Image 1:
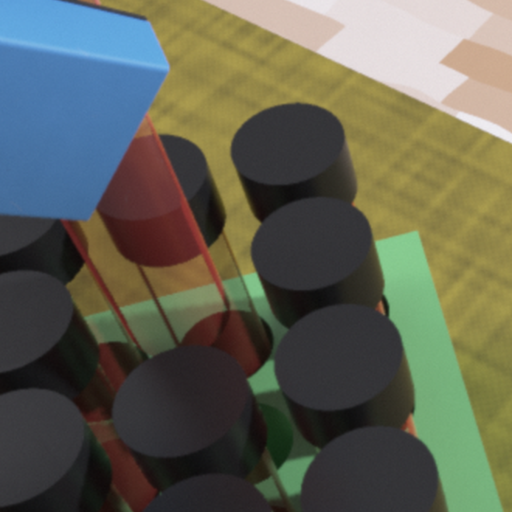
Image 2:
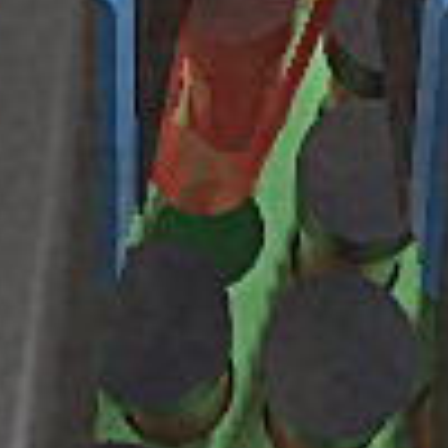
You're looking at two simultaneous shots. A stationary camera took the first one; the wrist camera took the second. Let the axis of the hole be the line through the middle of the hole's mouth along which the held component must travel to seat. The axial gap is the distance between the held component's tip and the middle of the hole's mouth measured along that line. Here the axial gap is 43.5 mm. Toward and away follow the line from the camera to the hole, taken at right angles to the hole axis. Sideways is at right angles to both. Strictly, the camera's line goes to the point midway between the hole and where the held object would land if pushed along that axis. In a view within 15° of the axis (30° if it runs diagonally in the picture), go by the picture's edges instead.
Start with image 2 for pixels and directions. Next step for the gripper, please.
Swing the held component's upper end 7° left, pivoting on its tip. Then slide it straight in.
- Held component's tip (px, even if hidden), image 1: (180, 317)
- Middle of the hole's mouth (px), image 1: (242, 444)
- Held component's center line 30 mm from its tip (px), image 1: (130, 218)
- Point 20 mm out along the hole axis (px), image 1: (215, 389)
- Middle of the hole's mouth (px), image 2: (209, 233)
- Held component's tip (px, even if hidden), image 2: (204, 158)
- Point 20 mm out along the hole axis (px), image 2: (204, 202)
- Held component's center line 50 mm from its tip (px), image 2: (243, 25)
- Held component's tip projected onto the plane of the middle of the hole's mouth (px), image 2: (214, 234)
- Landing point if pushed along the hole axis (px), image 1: (244, 448)
